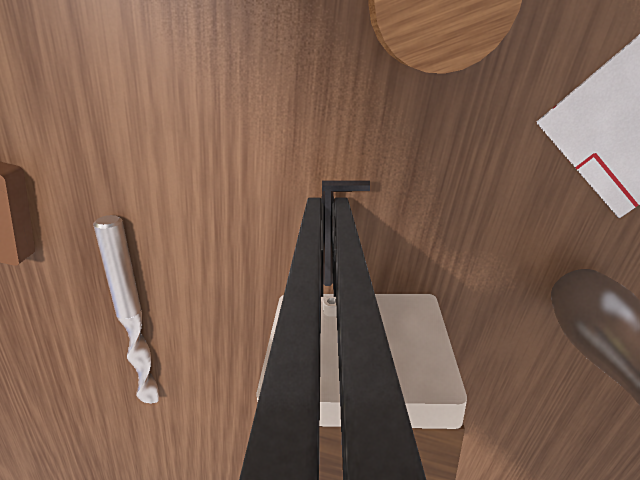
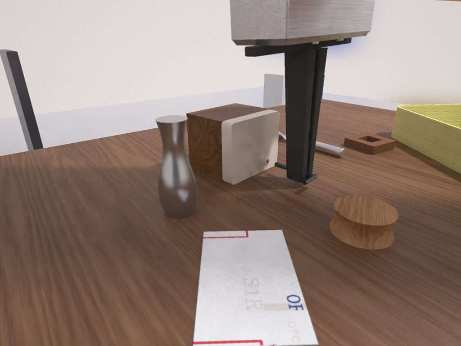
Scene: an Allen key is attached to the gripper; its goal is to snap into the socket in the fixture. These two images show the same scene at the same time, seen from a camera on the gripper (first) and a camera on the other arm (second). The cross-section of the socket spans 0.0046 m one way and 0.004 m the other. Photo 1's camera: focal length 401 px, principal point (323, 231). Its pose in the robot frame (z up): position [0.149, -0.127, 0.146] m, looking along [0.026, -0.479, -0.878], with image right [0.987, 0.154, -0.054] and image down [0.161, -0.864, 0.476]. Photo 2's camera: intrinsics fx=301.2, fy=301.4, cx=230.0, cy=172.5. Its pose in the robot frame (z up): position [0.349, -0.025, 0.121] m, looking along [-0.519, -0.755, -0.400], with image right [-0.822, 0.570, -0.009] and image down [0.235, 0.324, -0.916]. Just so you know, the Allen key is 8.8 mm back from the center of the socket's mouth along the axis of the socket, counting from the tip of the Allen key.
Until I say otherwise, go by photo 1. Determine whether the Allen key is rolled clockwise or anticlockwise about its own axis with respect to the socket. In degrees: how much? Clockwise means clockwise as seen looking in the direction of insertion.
Hard to tell from this view: probably between 29 degrees clockwise and 8 degrees anticlockwise. A closer look or another angle would help.

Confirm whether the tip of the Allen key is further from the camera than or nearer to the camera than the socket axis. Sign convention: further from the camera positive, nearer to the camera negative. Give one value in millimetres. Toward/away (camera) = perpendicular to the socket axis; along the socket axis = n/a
+0.3

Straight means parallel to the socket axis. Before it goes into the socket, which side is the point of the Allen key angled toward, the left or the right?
It's angled toward the left.

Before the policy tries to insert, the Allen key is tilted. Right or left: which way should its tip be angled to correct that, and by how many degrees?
Right, 2 degrees

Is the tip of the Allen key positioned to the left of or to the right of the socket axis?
left

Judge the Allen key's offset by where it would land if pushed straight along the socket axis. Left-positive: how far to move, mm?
-1.4 mm
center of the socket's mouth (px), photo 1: (331, 300)
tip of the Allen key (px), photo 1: (327, 283)
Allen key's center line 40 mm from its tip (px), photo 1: (327, 193)
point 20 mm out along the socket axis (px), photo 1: (330, 260)
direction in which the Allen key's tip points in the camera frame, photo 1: [0.00, 0.88, 0.48]
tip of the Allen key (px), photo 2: (275, 163)
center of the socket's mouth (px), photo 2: (267, 161)
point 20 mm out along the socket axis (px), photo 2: (284, 167)
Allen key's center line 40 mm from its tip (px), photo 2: (311, 175)
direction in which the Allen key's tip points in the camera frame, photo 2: [-0.69, -0.28, 0.66]
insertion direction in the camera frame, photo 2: [-0.72, -0.27, 0.64]
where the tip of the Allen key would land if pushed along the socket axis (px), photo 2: (268, 161)
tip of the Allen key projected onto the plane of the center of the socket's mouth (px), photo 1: (328, 300)
